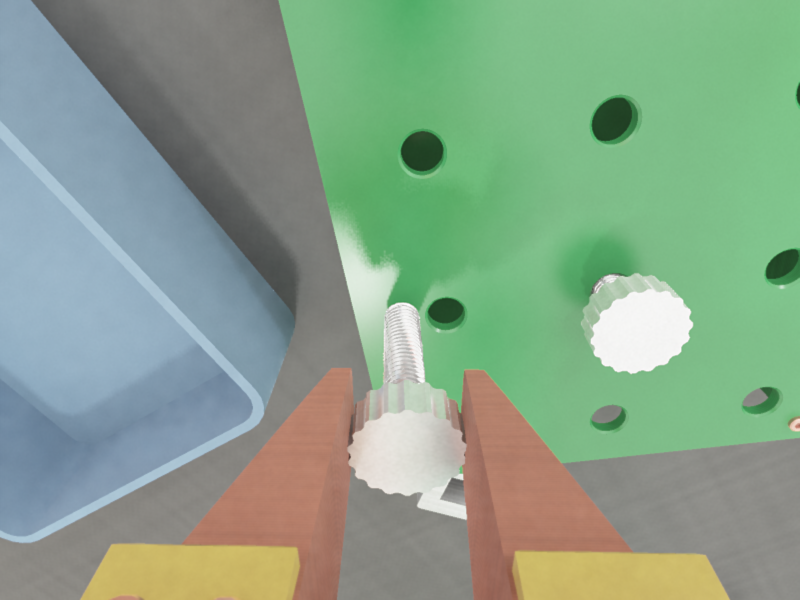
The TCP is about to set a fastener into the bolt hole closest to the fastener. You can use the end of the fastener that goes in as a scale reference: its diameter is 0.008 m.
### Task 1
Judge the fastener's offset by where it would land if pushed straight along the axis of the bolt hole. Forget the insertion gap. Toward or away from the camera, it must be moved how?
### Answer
Away from the camera
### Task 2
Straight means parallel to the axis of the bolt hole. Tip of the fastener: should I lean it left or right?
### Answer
Right.
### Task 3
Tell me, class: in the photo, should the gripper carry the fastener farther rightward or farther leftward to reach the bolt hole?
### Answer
It should carry it farther rightward.
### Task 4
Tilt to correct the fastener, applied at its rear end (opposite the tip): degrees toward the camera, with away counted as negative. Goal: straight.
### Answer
3°
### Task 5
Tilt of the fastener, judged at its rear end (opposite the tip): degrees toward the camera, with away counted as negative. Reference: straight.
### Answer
-3°
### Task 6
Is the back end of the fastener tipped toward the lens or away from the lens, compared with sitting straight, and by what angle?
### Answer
Away from the lens, 3°
